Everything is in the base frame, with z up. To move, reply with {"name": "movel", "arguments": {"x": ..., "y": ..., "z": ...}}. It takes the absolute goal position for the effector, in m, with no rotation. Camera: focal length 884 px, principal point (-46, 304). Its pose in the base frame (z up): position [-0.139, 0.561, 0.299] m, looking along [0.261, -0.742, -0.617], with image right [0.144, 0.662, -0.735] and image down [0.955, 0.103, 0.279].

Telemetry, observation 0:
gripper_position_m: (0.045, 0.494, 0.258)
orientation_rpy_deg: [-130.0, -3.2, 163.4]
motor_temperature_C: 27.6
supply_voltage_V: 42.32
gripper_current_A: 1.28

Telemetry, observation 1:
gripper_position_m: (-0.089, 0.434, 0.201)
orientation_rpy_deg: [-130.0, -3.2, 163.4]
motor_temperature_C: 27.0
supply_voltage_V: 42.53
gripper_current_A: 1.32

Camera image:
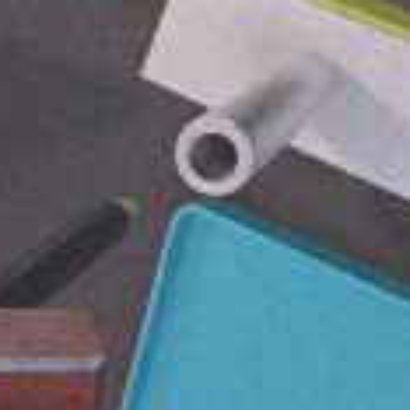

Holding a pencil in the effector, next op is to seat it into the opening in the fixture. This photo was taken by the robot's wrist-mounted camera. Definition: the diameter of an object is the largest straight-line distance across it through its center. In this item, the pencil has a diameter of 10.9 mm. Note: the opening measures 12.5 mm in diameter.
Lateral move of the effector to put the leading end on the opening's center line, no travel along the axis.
{"name": "movel", "arguments": {"x": -0.098, "y": 0.454, "z": 0.198}}

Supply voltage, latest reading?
42.53 V
